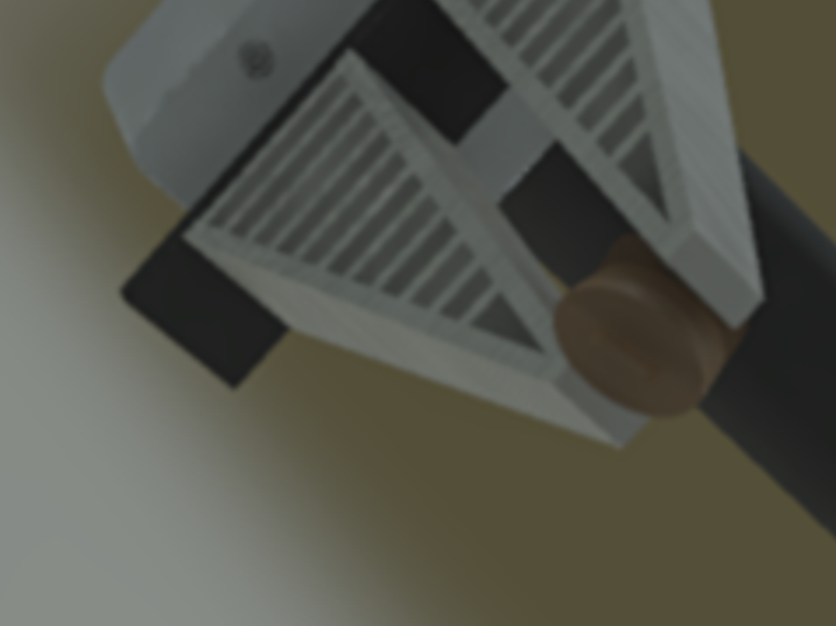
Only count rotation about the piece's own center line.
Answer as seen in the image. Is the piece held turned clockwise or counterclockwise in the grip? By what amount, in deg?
10° counterclockwise
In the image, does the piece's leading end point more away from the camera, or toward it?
toward
